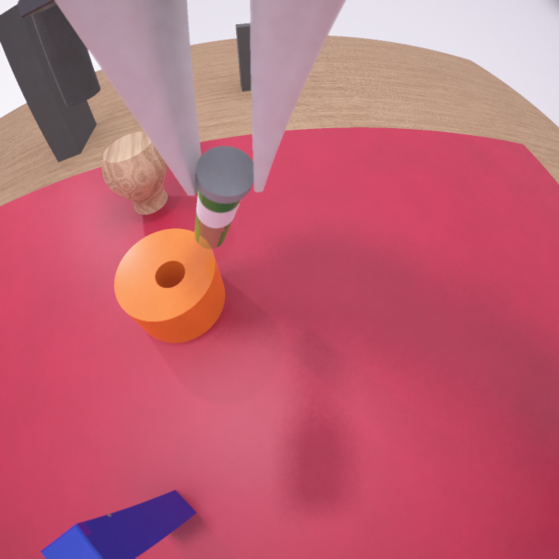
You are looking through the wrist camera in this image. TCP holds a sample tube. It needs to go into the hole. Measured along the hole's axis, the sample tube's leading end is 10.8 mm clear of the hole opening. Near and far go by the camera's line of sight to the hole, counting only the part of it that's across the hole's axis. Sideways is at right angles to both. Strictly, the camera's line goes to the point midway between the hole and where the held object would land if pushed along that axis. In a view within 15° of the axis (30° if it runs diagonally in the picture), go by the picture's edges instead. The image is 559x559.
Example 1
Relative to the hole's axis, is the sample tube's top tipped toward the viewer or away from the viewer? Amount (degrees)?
Toward, 25°

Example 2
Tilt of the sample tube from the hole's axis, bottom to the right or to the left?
Left

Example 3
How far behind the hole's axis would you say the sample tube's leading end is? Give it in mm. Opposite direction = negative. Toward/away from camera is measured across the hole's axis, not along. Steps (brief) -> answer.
Bottom at (210, 234), hole at (169, 274)
Gap along the axis ≈ 10.8 mm
Pushed straight in, it lands at (213, 247)
Its miss has a component of 6.3 px away from the viewer
Scale that way ≈ 1.47 px/mm
Offset = 6.3 / 1.47 = 4.3 mm
=> 4.3
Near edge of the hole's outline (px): (174, 286)
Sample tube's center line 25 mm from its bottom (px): (214, 215)
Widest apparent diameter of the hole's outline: 32 px
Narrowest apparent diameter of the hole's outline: 25 px
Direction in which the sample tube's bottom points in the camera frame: [-0.29, 0.16, 0.94]
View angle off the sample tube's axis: 20°
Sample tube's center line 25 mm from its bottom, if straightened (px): (199, 199)
